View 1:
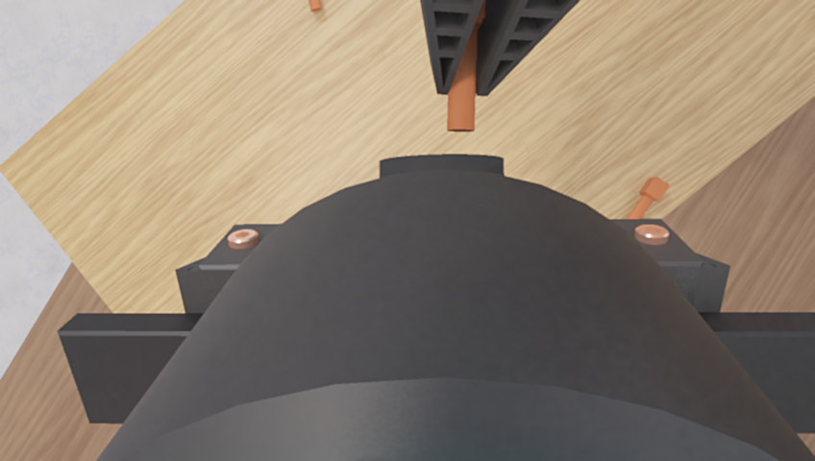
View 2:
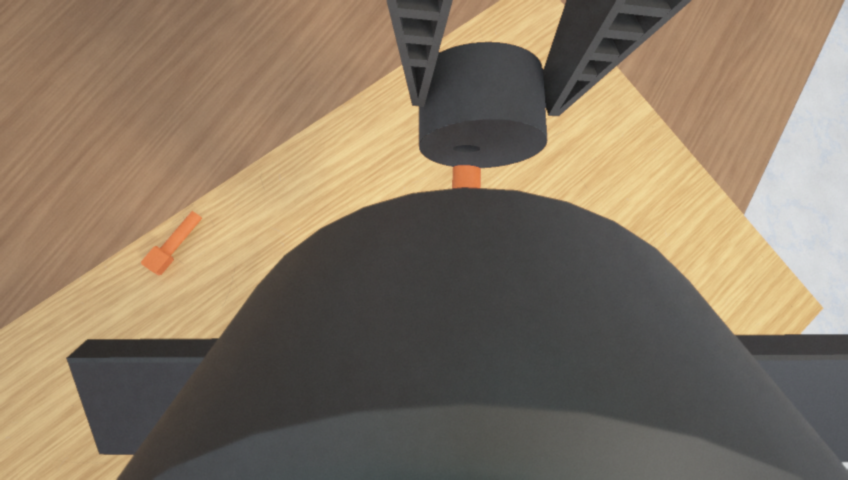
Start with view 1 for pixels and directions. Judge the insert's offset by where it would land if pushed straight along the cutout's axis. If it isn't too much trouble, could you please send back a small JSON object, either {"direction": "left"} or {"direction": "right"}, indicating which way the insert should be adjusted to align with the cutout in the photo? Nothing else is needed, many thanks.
{"direction": "left"}
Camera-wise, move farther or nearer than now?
Farther
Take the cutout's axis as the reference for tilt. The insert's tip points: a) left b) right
a
